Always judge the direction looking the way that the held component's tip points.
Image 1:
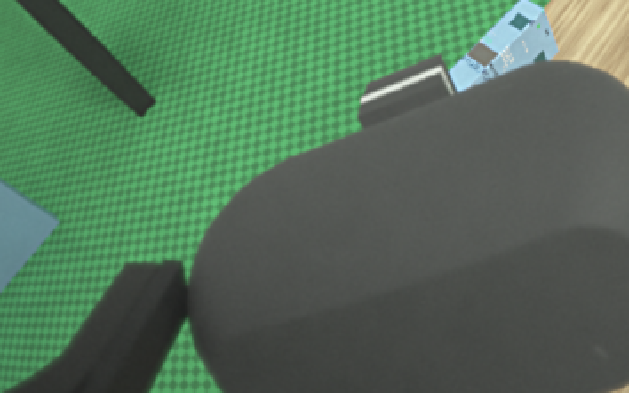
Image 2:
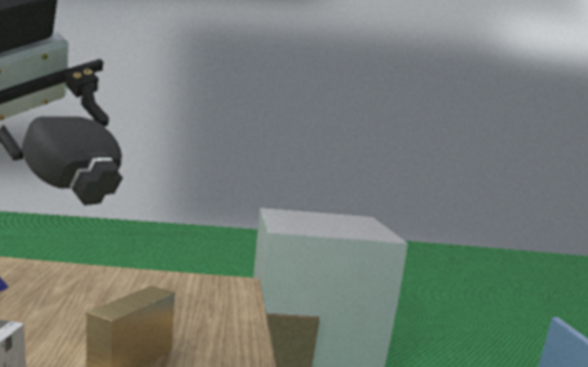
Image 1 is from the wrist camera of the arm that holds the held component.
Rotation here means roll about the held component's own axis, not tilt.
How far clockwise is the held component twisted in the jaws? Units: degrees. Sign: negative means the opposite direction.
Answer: -23
